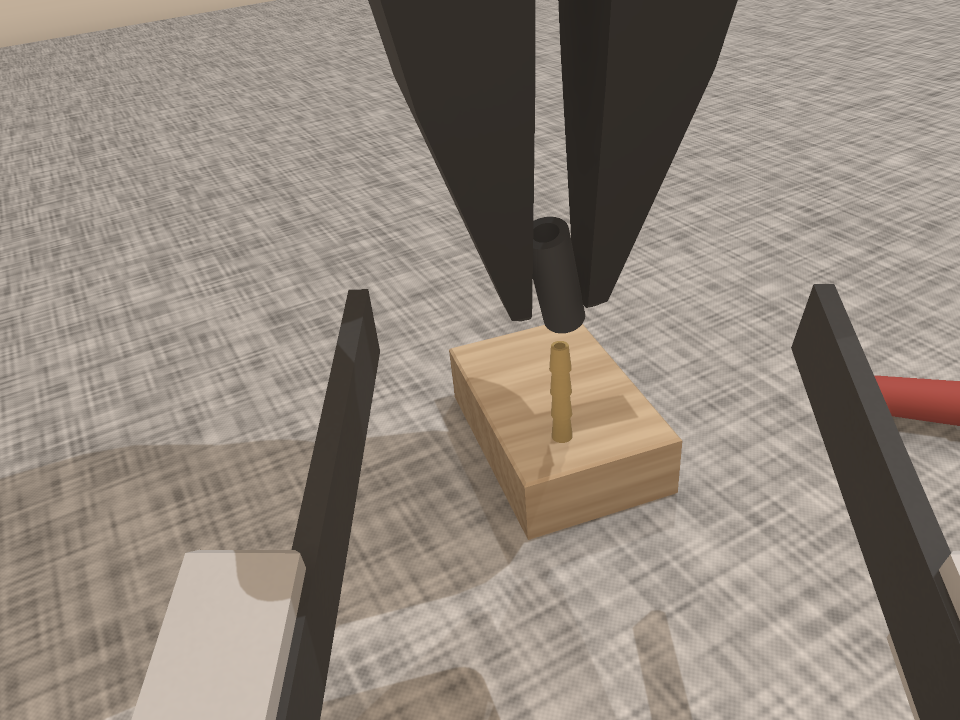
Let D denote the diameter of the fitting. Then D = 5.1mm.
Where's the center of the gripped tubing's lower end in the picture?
(564, 318)

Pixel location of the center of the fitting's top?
(559, 345)

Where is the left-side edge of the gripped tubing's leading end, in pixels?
(543, 320)

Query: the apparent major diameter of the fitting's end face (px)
18 px

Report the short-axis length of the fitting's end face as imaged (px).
10 px

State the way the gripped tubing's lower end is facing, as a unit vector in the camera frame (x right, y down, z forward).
[0.22, 0.61, 0.76]

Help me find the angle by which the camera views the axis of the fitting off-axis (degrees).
56 deg

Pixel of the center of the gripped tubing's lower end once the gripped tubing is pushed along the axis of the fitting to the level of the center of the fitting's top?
(565, 343)

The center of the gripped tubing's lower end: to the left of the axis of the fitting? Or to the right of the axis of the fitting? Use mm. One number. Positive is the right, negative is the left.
+1.2

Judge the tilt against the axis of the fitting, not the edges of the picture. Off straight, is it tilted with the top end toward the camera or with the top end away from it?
Top toward

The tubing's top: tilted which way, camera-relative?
Toward the camera.

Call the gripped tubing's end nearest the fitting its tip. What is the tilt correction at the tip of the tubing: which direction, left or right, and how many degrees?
Left, 8°

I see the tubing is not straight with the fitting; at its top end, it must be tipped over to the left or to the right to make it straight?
It must be tipped to the right.

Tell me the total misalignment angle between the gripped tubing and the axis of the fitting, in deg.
18 deg
